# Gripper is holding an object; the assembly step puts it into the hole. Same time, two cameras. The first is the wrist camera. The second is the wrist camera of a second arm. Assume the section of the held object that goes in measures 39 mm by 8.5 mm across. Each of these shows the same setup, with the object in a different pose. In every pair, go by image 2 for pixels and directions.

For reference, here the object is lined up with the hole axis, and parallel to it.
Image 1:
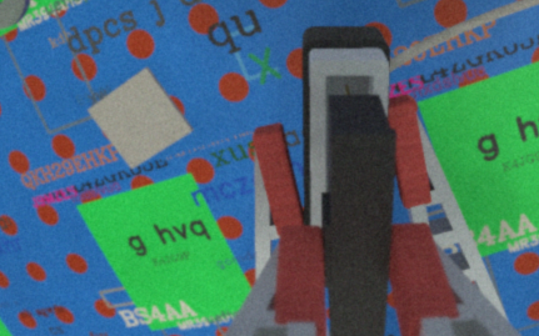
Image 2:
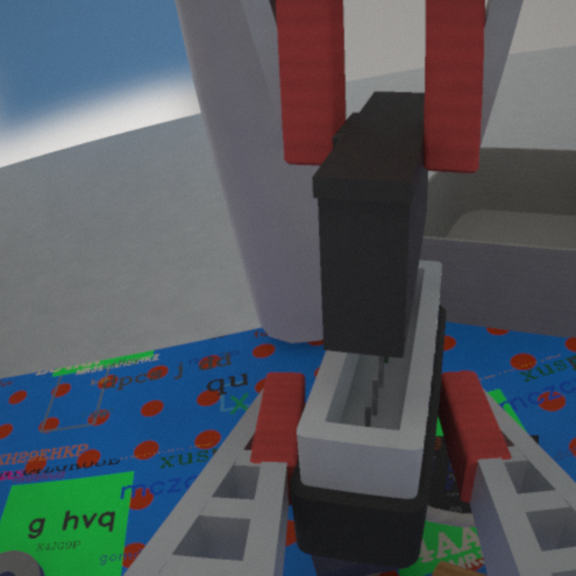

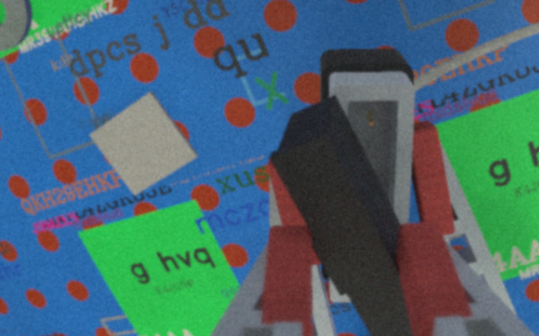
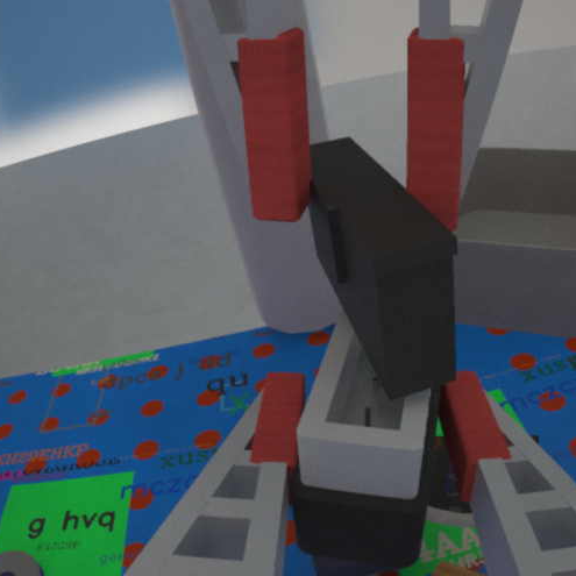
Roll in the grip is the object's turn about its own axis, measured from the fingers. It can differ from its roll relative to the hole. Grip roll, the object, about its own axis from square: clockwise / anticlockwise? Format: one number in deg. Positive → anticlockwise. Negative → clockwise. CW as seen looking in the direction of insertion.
26
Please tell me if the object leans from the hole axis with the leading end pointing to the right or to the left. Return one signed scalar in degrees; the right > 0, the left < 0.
6
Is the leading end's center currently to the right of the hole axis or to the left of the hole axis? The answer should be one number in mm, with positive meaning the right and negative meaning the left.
-1.6
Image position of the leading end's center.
[374, 308]
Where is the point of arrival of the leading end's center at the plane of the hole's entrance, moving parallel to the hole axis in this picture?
[374, 321]
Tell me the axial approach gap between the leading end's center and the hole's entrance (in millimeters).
2.2 mm

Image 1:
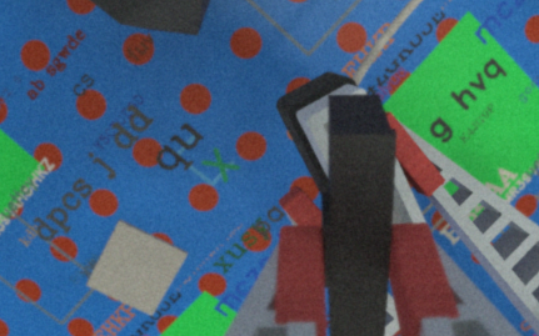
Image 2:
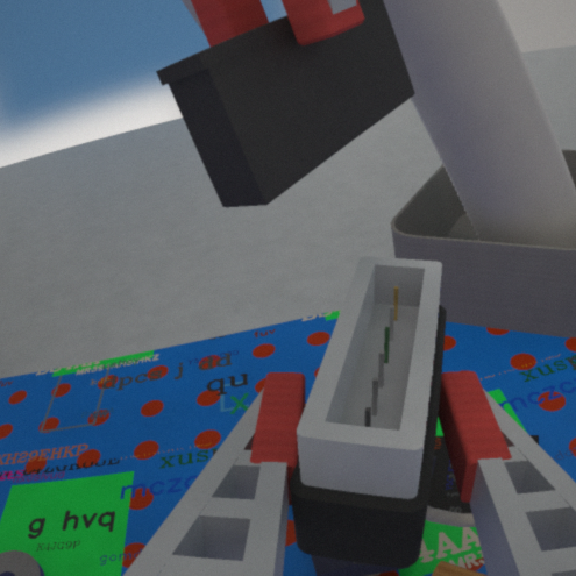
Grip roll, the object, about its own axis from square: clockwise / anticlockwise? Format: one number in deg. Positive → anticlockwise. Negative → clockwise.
0
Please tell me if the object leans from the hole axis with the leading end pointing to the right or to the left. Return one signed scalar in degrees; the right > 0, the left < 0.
19
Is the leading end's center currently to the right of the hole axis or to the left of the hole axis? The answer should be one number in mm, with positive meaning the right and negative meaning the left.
-7.6
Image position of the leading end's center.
[331, 143]
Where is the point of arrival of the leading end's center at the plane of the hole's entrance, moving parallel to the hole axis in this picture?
[335, 282]
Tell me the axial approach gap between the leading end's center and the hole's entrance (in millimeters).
23.7 mm

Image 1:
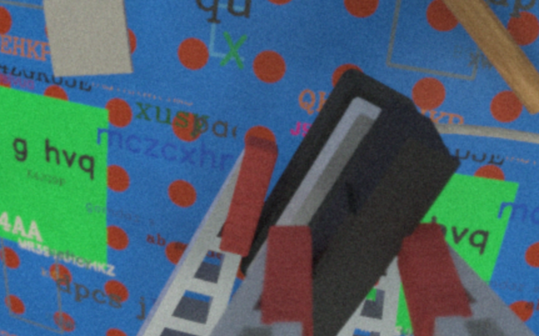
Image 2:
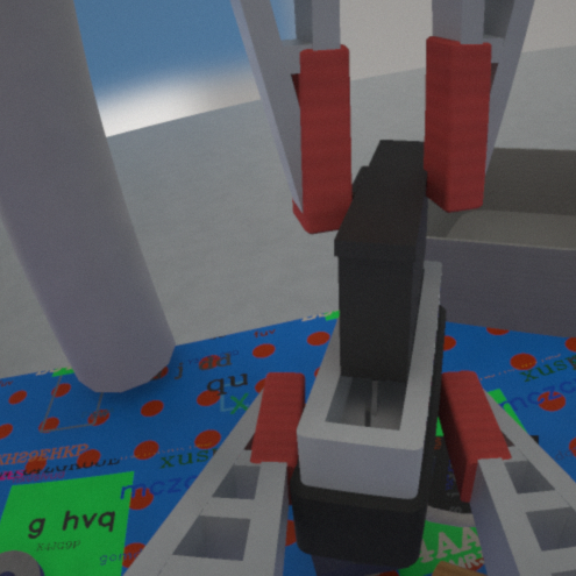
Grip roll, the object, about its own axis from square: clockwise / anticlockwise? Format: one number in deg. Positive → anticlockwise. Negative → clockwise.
-29
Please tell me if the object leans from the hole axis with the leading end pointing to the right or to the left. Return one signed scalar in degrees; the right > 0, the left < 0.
0
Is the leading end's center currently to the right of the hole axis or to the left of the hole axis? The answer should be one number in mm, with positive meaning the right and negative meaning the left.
0.8
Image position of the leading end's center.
[391, 300]
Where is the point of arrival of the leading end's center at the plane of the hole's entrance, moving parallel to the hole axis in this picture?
[391, 301]
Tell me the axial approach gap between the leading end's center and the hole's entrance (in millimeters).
0.2 mm

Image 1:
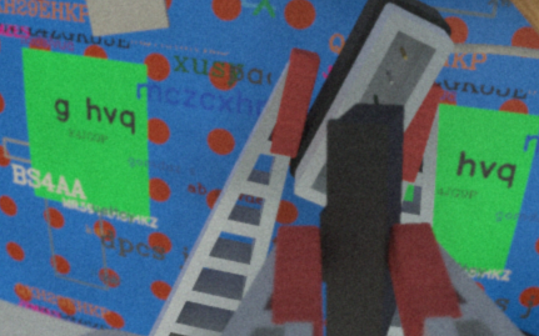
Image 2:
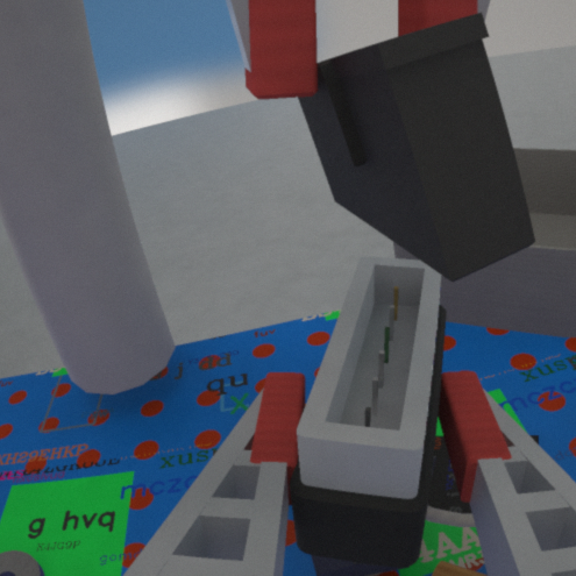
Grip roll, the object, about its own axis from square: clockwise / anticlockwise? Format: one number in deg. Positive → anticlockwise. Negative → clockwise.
0
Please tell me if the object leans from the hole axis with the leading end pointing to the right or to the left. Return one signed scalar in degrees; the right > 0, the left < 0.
18
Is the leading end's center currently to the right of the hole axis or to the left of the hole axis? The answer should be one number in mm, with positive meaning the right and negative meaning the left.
2.8
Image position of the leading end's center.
[410, 218]
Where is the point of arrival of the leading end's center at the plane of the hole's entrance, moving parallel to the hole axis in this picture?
[404, 364]
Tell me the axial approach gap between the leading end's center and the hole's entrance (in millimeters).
21.0 mm

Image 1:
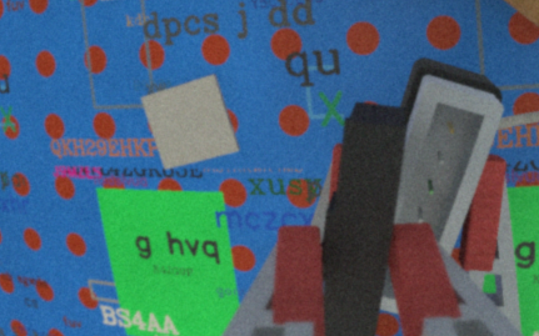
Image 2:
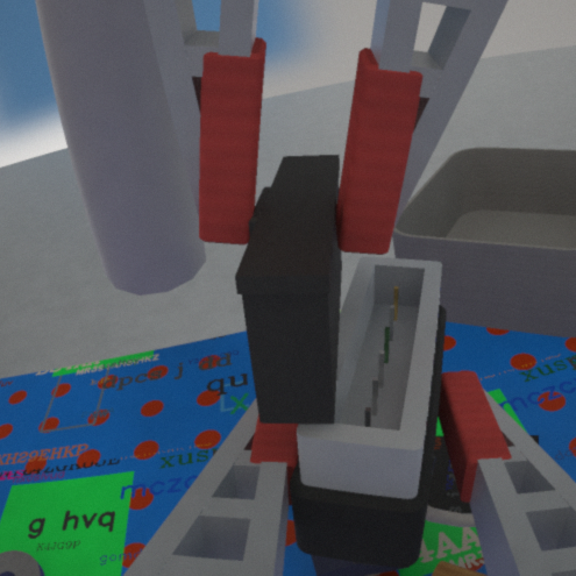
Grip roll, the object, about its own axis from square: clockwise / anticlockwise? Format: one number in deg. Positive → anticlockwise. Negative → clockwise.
-6
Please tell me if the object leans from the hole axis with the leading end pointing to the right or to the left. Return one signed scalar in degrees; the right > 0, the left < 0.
1
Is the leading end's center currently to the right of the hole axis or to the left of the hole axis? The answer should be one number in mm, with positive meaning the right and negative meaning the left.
-10.8
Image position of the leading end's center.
[309, 331]
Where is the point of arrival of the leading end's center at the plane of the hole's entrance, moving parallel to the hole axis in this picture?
[309, 335]
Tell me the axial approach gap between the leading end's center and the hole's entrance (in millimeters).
0.6 mm
